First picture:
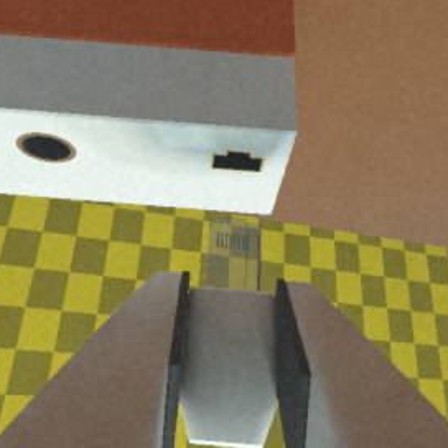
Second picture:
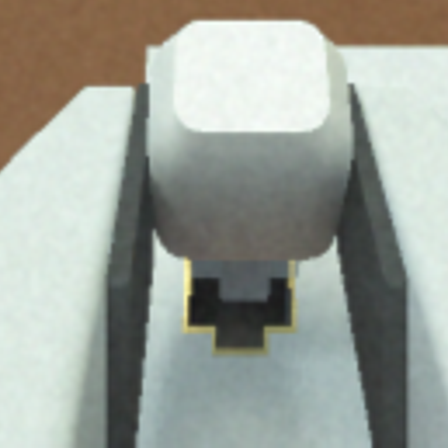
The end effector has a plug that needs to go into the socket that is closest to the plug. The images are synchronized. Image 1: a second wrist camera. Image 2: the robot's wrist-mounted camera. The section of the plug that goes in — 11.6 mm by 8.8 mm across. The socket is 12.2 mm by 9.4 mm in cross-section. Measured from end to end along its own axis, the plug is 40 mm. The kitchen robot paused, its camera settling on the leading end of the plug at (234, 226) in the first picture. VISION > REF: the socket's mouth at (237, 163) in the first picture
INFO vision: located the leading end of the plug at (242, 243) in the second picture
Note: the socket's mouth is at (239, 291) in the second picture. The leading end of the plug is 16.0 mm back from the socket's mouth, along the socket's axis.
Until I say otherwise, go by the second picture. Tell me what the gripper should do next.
It's lined up and straight, so push it straight in.
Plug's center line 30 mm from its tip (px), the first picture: (227, 381)
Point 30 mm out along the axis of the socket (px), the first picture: (232, 291)
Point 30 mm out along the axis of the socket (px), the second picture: (243, 193)
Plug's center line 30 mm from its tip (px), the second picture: (248, 123)
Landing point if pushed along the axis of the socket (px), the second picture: (240, 292)
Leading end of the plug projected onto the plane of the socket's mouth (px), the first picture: (236, 163)
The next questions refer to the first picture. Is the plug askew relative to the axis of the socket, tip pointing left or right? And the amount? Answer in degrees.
0°
